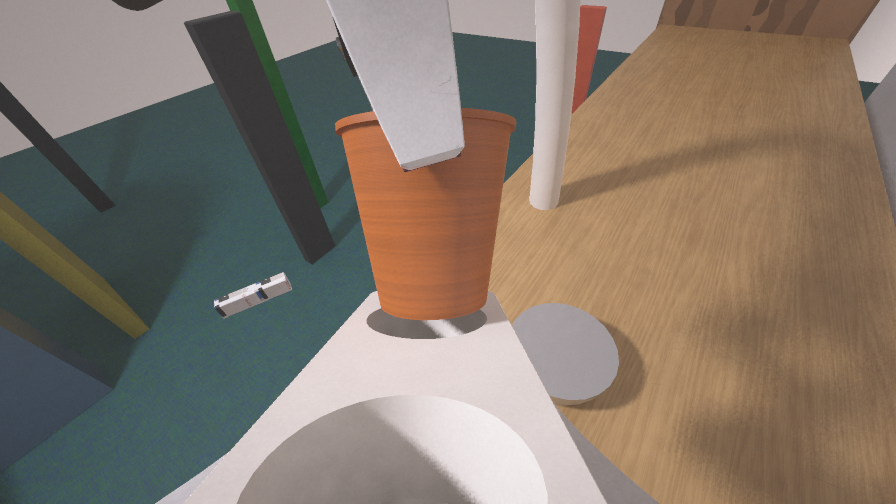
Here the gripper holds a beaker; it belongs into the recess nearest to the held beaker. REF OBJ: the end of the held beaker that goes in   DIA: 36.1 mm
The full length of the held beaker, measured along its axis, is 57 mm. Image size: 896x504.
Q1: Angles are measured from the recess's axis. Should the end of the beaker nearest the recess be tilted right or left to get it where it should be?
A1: left
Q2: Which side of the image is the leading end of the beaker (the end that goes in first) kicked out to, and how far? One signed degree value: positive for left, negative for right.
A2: -2°
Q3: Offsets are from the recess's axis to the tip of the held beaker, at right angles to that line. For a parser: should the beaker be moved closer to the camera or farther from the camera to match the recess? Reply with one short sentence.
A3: It should be moved closer to the camera.
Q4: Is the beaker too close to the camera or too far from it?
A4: Too far
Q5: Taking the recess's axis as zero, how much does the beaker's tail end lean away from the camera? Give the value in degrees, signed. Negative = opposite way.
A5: -3
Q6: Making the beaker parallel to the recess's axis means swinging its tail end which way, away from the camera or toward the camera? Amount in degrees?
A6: Away, 3 deg
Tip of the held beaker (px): (433, 300)
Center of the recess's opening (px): (427, 316)
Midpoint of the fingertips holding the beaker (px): (428, 176)
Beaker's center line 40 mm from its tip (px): (429, 181)
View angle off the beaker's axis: 71 deg
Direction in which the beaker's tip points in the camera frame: [0.03, 0.98, 0.19]
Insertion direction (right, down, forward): [0.00, 0.99, 0.13]
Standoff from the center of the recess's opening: 4.8 mm
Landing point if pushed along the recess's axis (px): (433, 313)
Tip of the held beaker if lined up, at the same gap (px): (427, 302)
